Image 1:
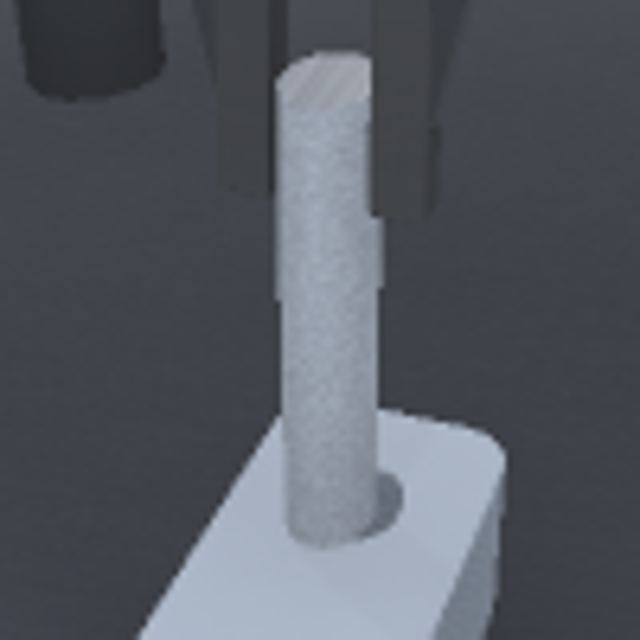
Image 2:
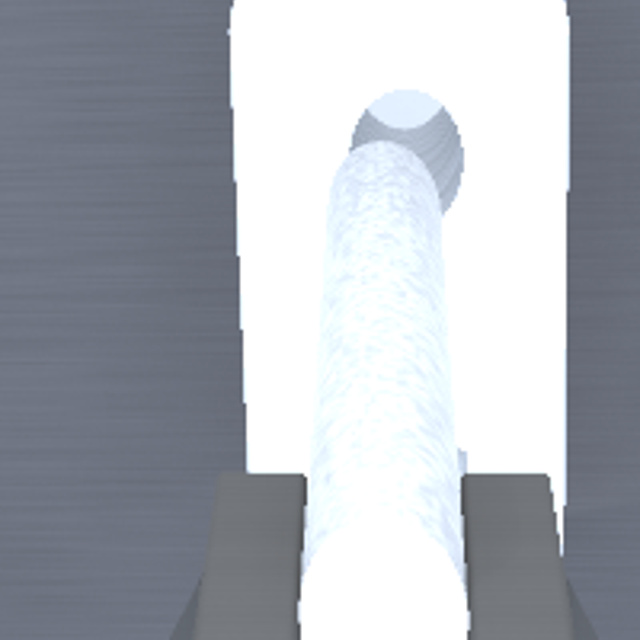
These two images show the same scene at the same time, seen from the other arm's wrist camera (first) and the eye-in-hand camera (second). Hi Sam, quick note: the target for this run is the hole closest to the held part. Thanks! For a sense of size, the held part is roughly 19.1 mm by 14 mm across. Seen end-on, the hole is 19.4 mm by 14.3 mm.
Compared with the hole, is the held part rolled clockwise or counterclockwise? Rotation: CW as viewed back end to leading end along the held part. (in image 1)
Counterclockwise
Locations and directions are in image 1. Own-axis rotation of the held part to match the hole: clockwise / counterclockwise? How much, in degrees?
Clockwise, 3 degrees
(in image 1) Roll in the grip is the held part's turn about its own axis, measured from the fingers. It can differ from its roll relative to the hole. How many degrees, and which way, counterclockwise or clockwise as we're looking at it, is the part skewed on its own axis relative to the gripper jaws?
4 degrees counterclockwise
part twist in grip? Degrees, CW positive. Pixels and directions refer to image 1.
-4°
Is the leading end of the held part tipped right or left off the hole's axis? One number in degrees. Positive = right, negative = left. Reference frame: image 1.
0
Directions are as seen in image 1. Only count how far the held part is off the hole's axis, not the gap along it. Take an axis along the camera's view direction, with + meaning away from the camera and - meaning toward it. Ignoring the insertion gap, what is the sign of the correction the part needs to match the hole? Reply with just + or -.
+
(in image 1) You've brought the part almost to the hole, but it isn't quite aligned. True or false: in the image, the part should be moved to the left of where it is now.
False
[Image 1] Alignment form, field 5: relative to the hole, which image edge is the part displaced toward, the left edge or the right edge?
Left edge
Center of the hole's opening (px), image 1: (358,503)
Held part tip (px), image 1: (330,510)
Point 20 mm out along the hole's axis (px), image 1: (359,404)
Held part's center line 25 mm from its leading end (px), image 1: (329,383)
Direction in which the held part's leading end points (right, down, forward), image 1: [-0.04, 0.84, 0.54]
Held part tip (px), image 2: (383,212)
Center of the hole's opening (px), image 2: (406,161)
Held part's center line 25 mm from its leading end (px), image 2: (383,314)
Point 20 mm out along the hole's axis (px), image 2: (408,235)
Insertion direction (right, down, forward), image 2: [0.00, -0.27, 0.96]
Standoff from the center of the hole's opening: 0.002 m
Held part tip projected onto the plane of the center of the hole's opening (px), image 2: (383,204)
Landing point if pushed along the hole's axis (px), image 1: (330,521)
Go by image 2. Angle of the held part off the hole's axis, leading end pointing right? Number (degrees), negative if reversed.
0
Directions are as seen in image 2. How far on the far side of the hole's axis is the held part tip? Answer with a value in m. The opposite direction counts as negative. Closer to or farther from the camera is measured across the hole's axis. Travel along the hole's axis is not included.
0.006
